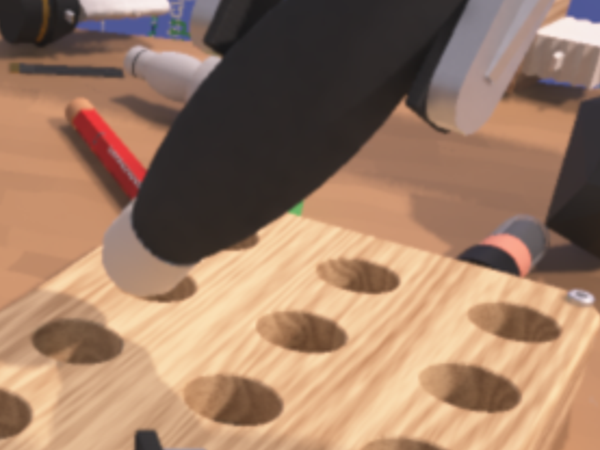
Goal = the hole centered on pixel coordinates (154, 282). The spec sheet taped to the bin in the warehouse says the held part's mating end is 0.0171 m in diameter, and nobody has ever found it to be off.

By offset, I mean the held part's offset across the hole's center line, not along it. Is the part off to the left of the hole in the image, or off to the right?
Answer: It's off to the left.

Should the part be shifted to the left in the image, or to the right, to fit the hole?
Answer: It should be shifted to the right.

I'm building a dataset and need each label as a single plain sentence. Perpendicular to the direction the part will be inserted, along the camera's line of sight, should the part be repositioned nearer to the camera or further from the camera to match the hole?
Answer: It should be repositioned further from the camera.

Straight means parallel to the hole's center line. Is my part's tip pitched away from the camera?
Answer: Yes.

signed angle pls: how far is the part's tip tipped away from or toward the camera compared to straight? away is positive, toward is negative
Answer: +24°

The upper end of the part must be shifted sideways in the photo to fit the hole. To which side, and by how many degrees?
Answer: Left, 26°

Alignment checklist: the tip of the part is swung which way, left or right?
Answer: left
